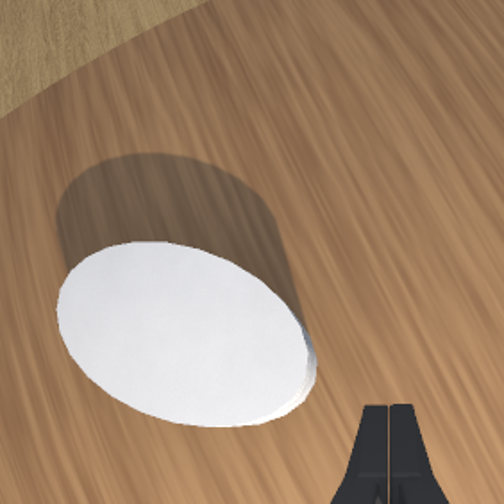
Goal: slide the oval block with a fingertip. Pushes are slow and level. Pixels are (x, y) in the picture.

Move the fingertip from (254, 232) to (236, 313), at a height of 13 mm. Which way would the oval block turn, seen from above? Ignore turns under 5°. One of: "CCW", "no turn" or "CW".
CW
